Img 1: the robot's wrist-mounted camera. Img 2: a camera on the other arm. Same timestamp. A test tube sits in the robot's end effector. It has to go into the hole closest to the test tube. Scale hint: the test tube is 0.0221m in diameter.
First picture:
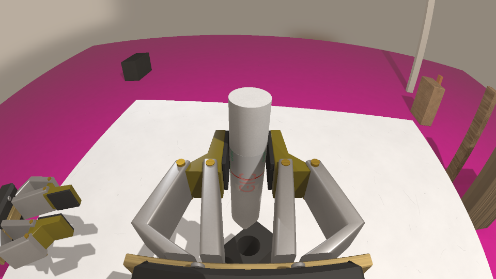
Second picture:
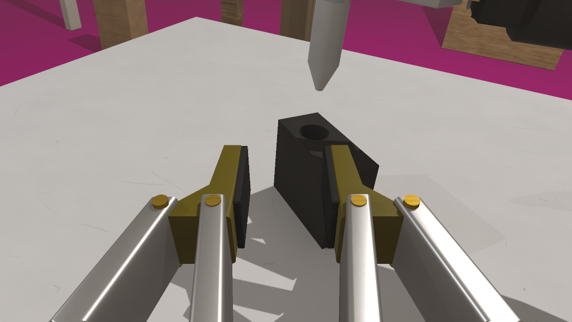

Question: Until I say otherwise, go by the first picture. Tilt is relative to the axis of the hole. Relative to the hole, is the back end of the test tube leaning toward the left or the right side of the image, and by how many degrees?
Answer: Toward the right side, 2 degrees
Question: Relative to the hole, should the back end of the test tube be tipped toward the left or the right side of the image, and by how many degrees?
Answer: Toward the left side, 2 degrees
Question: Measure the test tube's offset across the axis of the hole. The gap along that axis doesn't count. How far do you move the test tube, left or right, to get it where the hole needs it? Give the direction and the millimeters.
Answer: 3.1 mm right
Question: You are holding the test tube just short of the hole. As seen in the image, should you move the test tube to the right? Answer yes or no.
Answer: Yes
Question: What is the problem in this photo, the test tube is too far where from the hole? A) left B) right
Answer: A
